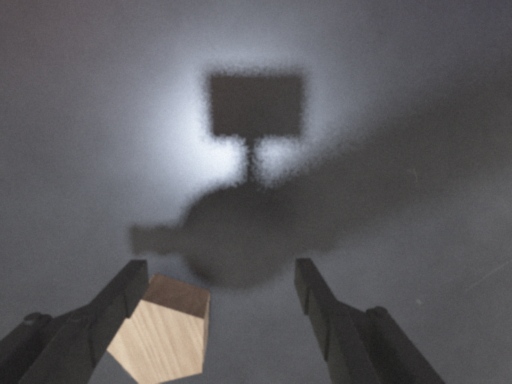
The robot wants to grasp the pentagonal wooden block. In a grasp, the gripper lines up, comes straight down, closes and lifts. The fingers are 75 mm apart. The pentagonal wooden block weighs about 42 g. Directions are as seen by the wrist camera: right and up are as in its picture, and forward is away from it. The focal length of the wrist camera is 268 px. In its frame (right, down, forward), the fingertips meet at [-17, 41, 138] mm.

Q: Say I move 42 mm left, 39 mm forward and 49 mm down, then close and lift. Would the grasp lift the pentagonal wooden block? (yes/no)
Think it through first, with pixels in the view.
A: Open fingertips: [108, 329] and [223, 327]
Their height above the table: 10 mm
Way in: clear.
The fingers overlap it by 19 mm from their tips.
Width at the pads: 58 mm
Once gripped, the pads press on it head-on.
Weight: about 42 g
Center of mass: [164, 328], 4 mm horizontally from the middle of where it's gripped
The pads can hold that.
Answer: yes
